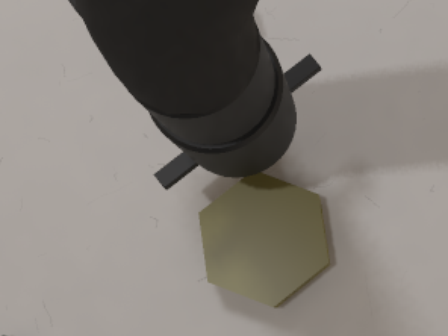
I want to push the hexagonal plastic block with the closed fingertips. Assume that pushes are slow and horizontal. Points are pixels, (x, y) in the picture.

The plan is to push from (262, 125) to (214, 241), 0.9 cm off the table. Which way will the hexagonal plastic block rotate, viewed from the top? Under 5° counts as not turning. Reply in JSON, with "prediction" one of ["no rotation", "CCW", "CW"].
{"prediction": "CCW"}

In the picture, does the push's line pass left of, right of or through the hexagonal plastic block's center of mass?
Left of it

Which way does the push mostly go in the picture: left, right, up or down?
down
